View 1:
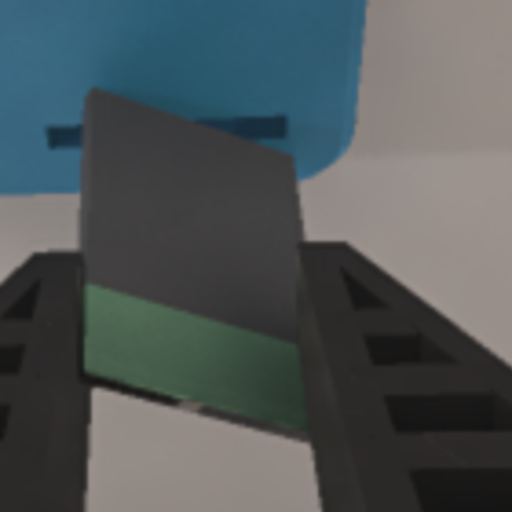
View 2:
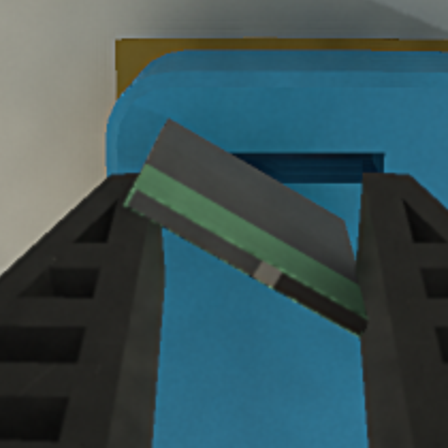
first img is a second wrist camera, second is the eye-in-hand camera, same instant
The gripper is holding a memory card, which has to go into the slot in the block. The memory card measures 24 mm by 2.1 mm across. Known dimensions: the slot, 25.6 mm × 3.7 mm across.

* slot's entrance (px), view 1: x=165, y=132
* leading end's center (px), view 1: x=190, y=126
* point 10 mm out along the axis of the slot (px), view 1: x=168, y=208
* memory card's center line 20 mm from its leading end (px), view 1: x=200, y=289
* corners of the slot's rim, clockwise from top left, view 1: x=44, y=126, x=287, y=115, x=286, y=138, x=48, y=149
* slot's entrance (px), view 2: x=275, y=168
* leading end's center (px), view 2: x=252, y=176
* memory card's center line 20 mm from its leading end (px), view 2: x=251, y=225
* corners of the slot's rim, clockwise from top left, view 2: x=166, y=152, x=384, y=153, x=383, y=183, x=166, y=183
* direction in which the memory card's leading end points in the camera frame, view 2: [0.00, -0.27, 0.96]
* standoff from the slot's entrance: 0.2 mm
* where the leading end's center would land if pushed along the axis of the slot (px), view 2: x=252, y=176
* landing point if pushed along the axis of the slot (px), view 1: x=190, y=125

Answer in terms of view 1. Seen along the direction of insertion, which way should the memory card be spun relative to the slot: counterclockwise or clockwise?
It should be spun counterclockwise.

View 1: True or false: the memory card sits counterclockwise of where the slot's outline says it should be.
False.

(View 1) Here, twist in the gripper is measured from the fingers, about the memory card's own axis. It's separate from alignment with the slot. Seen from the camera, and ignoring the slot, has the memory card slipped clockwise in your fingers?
Yes

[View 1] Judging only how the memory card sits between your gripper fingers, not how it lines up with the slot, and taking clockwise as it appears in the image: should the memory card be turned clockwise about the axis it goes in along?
No

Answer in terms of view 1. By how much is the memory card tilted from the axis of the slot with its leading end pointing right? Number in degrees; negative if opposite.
0.0

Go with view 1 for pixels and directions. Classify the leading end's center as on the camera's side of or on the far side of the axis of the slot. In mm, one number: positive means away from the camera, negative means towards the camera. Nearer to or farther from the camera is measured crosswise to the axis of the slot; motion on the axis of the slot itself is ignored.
-1.0

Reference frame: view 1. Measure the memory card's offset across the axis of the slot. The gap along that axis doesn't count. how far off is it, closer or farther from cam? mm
closer, 1.0 mm

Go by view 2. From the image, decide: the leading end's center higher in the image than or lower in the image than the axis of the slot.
lower

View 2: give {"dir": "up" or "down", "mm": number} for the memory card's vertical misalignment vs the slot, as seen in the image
{"dir": "down", "mm": 1.0}
